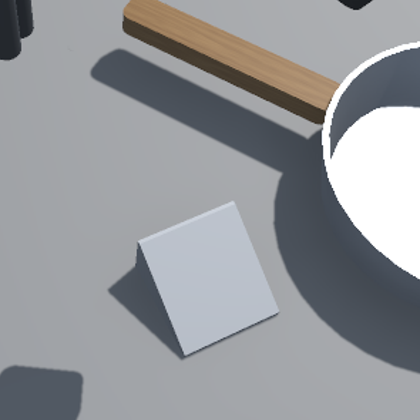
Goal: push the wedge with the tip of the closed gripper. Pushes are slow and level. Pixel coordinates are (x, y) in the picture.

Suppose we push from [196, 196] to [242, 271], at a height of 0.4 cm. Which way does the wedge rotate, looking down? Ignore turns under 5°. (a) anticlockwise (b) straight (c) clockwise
c
